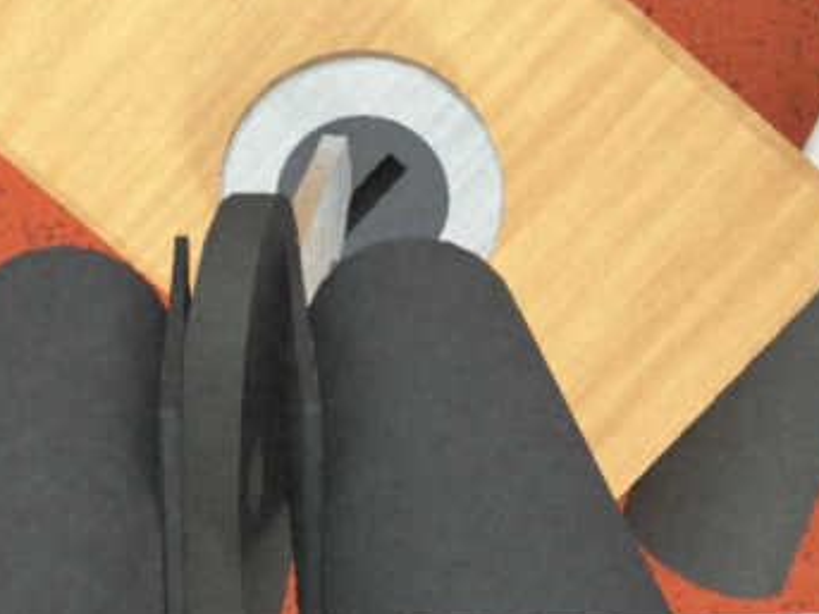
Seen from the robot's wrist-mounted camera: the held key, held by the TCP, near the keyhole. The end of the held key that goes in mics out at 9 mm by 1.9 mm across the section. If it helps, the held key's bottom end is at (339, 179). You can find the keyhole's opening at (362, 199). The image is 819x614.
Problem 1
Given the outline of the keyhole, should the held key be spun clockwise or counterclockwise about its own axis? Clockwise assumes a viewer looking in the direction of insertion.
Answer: clockwise

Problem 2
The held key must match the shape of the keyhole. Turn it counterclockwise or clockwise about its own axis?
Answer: clockwise

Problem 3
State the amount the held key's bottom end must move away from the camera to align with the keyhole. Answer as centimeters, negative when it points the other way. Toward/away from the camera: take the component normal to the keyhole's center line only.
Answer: 0.31

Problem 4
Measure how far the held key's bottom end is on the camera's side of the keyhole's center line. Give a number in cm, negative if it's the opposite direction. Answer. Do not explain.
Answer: 0.31

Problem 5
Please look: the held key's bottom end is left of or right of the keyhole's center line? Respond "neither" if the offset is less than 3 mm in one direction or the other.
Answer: neither

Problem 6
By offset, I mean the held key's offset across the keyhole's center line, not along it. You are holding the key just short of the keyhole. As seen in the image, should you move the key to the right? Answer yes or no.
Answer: Yes

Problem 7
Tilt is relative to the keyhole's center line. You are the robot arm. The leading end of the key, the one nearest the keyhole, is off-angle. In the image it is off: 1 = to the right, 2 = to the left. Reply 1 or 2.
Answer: 1

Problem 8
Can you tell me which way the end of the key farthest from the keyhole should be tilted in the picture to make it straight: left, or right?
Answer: Right

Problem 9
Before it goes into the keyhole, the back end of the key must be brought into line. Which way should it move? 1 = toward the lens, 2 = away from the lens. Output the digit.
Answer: 2

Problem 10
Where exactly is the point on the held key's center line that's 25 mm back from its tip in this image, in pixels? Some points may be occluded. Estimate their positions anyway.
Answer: (299, 284)

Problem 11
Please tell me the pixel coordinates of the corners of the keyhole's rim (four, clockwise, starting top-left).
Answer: (388, 151), (408, 168), (336, 247), (316, 230)

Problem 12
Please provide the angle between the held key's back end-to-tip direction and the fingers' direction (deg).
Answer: 11

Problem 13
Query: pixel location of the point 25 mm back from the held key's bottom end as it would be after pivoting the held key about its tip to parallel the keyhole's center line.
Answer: (356, 294)

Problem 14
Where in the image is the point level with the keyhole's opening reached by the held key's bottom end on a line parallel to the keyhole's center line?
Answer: (337, 168)

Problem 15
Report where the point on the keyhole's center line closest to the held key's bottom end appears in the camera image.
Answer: (364, 211)

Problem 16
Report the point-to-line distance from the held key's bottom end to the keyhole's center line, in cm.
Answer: 0.35

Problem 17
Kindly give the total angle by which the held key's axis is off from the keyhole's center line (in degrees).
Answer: 9
